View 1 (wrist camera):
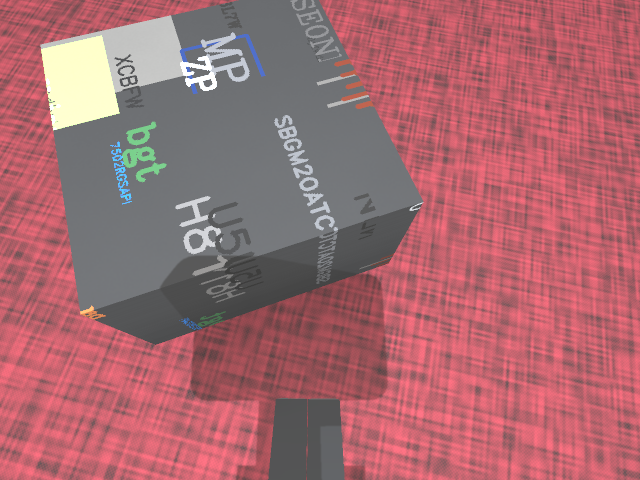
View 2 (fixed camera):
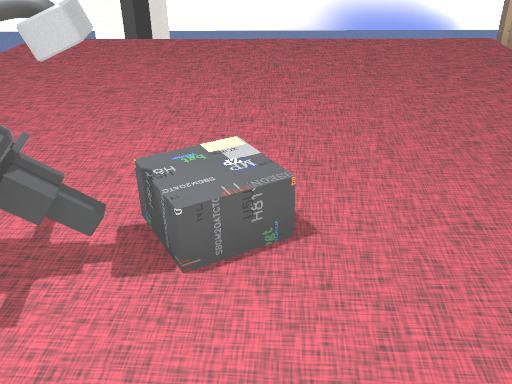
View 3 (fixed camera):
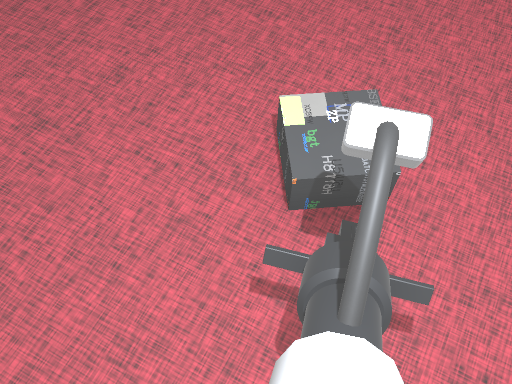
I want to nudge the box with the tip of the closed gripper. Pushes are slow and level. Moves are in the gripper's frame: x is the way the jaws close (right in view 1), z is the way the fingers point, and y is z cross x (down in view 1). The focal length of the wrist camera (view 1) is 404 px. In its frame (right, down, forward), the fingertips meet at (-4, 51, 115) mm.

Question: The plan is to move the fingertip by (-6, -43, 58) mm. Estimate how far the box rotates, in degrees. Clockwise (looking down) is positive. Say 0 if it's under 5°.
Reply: -12

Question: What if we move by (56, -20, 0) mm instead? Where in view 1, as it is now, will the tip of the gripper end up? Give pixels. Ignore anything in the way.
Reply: (520, 373)
